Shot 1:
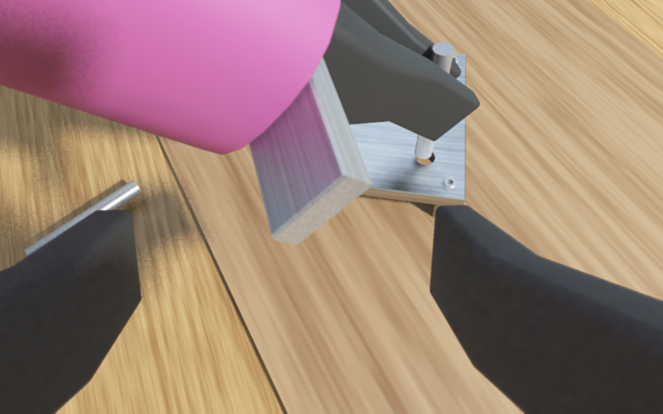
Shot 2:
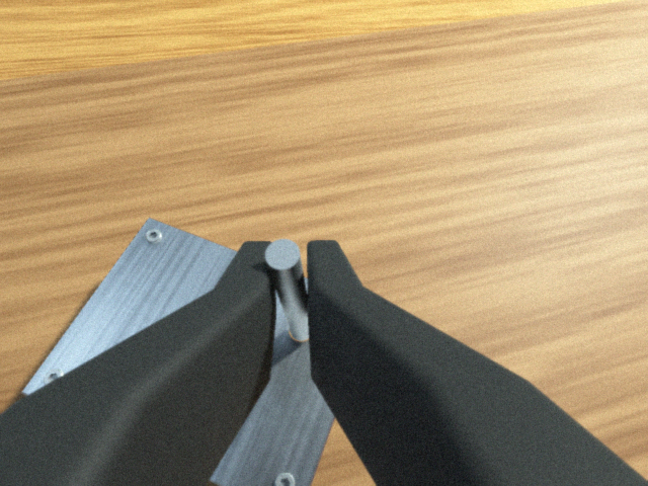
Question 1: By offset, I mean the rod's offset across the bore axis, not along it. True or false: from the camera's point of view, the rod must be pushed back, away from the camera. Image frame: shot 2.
True

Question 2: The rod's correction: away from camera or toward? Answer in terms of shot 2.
Away from the camera.

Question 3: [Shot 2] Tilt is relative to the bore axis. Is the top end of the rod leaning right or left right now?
Left
